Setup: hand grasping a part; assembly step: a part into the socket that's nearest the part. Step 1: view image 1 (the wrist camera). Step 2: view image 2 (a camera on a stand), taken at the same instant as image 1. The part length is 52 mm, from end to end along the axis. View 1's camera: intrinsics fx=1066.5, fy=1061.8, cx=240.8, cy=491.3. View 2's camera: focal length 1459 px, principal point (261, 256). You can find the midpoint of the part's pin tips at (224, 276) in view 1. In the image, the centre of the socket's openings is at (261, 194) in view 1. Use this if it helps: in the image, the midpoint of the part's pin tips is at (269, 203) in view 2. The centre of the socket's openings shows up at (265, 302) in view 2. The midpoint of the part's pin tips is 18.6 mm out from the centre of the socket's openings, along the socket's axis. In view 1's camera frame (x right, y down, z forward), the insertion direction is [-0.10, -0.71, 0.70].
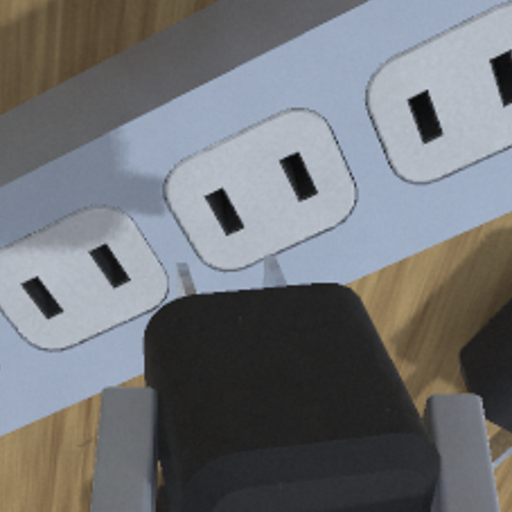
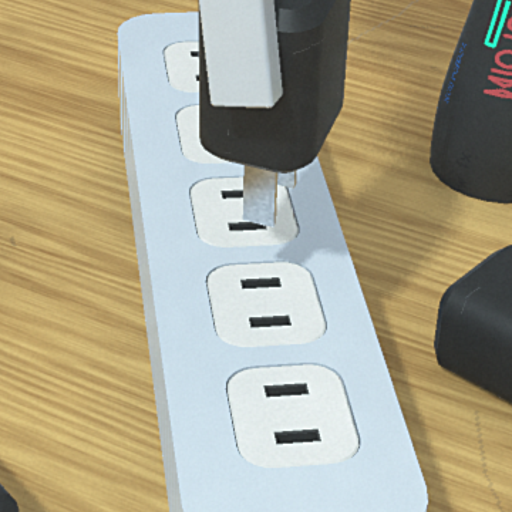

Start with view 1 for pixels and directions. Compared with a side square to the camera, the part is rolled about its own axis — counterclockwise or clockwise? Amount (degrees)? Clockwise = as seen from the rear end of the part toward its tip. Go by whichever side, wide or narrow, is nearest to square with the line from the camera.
Clockwise, 17.6°
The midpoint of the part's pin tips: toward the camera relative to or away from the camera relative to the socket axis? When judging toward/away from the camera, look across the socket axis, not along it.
Away
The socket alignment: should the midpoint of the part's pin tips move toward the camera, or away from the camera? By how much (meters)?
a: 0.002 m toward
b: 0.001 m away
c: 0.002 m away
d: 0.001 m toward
d
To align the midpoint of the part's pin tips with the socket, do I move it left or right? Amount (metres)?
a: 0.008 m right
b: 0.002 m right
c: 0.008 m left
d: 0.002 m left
a
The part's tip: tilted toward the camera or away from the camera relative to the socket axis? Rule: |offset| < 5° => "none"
none
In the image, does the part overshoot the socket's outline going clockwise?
Yes.
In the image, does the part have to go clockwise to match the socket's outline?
No.
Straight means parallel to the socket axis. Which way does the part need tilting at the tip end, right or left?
Right
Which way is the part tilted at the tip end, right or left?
Left
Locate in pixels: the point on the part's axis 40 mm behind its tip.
(290, 460)
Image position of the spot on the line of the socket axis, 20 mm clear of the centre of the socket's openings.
(277, 267)
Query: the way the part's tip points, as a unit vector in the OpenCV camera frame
[-0.20, -0.69, 0.70]
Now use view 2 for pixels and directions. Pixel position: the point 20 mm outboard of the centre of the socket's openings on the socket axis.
(269, 219)
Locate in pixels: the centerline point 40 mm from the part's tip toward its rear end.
(275, 30)
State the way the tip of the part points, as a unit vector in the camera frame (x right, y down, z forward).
[-0.02, 0.75, 0.66]
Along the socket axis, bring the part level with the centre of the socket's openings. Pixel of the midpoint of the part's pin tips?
(266, 279)
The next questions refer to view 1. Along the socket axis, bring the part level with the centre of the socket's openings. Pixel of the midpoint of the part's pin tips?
(214, 209)
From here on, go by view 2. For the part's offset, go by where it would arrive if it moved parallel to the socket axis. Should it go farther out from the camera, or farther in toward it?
Farther in toward the camera, 8 mm.
